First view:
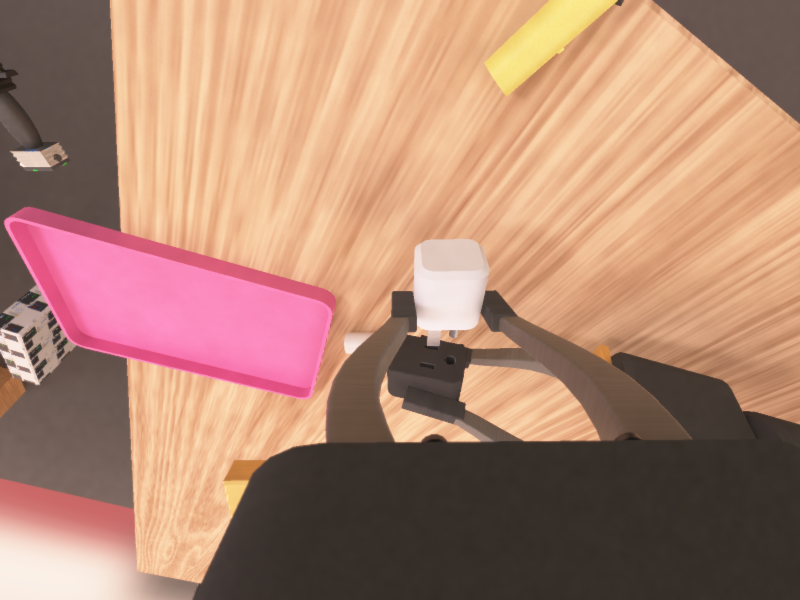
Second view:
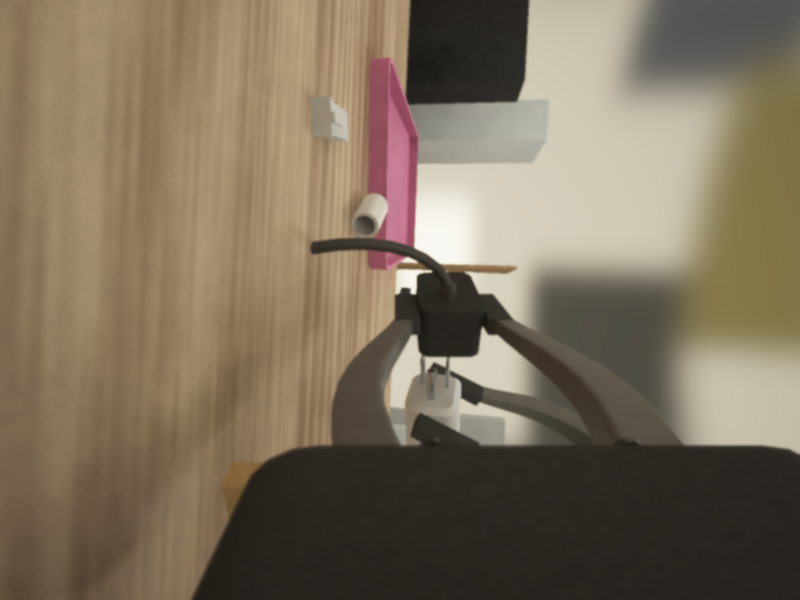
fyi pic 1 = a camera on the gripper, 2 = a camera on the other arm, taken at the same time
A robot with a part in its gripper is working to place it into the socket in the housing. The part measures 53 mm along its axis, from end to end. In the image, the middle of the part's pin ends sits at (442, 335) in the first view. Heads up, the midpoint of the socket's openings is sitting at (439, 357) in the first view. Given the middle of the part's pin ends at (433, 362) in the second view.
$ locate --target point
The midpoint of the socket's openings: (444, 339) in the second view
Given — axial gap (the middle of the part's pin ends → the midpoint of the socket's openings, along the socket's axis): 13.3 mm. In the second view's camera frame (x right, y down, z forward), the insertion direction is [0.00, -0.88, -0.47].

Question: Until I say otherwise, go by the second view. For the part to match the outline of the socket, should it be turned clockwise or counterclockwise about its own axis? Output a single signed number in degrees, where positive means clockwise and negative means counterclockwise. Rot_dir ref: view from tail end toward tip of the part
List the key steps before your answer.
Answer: Across its tip, its midline runs from (419, 361) to (448, 364)
Matched to the socket, that would run from (419, 363) to (448, 362)
So it's rolled about 14° counterclockwise
Final answer: 14

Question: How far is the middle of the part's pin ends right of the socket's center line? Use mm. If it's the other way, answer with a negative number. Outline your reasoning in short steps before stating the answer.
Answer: Tip at (433, 362), socket at (444, 339)
Gap along the axis ≈ 13.3 mm
Pushed straight in, it lands at (435, 339)
Its miss has a component of 9.1 px left
Scale that way ≈ 2.15 px/mm
Offset = 9.1 / 2.15 = 4.2 mm
Final answer: -4.2
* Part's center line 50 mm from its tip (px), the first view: (450, 259)
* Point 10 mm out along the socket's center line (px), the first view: (440, 345)
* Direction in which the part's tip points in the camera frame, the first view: [0.02, 0.71, 0.71]
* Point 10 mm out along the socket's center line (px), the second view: (442, 357)
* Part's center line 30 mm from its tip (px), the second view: (433, 408)
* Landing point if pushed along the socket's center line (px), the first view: (440, 351)
